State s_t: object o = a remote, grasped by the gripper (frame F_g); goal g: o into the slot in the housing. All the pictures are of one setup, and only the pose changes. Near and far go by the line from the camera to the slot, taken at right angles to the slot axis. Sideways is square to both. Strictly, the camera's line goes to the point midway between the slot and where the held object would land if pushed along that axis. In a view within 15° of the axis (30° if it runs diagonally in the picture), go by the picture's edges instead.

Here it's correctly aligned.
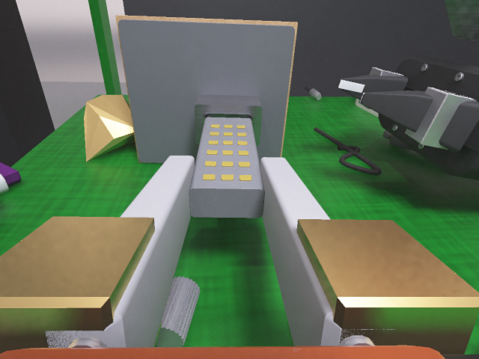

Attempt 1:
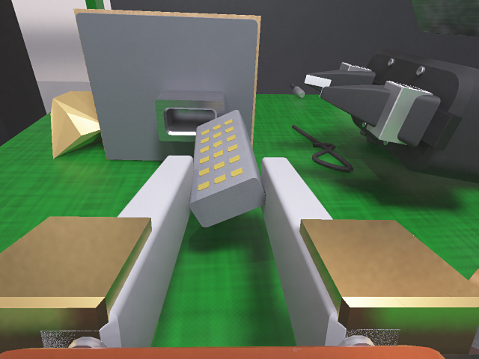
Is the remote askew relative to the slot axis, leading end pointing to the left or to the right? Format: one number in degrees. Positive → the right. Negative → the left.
-4
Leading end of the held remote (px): (221, 127)
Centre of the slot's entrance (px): (190, 121)
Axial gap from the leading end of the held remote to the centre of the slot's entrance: 2.8 mm

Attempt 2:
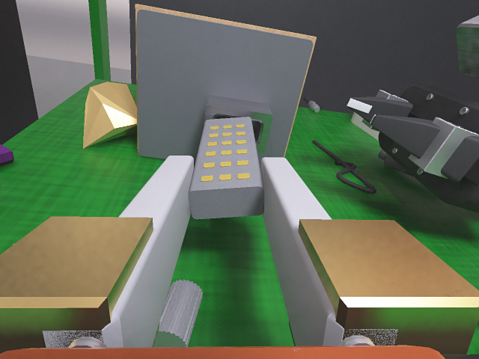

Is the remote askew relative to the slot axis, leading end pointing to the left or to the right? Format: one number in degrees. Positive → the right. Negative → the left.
0

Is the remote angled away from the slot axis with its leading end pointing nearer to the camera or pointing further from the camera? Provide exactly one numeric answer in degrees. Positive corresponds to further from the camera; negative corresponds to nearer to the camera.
0
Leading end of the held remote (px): (228, 128)
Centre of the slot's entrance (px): (236, 130)
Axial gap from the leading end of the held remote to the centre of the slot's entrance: 2.0 mm

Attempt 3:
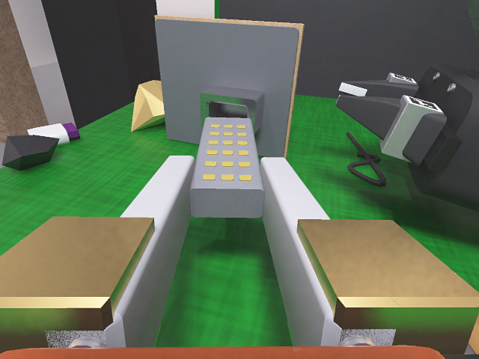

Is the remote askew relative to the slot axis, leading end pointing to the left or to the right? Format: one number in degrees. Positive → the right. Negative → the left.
-21
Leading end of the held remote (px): (228, 128)
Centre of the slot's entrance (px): (226, 114)
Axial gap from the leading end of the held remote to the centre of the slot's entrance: 29.9 mm

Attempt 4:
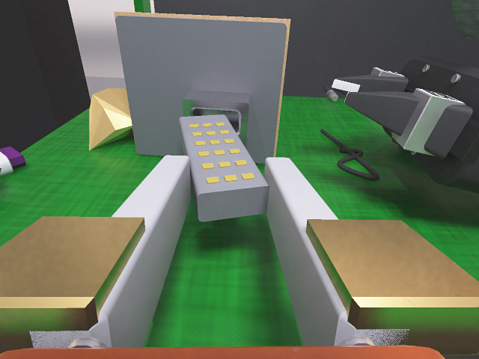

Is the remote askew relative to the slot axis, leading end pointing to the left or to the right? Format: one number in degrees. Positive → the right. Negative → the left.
-19
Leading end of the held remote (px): (203, 126)
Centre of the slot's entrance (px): (215, 121)
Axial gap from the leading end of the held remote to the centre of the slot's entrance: 9.9 mm

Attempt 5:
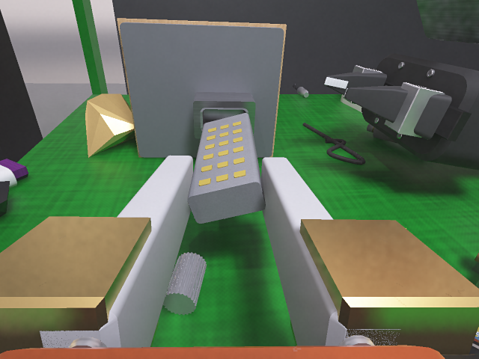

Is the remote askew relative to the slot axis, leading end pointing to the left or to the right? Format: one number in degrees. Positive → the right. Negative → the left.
2

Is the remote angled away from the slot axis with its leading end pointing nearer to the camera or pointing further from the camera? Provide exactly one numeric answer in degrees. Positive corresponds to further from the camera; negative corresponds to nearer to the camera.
0
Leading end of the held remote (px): (228, 128)
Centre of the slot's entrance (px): (224, 120)
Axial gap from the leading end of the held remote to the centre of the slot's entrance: 21.4 mm

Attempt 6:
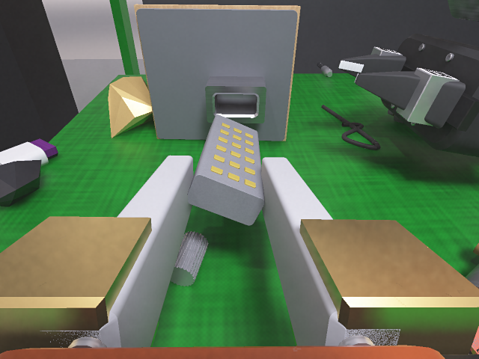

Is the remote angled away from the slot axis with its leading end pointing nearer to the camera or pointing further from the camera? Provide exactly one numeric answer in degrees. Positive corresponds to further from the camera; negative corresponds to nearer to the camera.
7
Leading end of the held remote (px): (233, 132)
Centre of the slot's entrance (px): (235, 105)
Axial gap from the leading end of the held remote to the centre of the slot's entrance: 32.9 mm

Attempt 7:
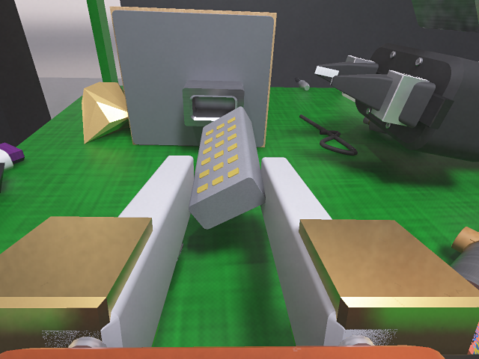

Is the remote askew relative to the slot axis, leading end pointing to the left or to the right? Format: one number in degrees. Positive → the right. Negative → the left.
0

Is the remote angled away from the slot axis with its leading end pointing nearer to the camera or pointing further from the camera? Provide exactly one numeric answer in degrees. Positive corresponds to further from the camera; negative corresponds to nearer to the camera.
-1
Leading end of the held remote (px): (227, 126)
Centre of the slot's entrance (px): (213, 108)
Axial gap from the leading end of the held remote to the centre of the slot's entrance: 29.3 mm
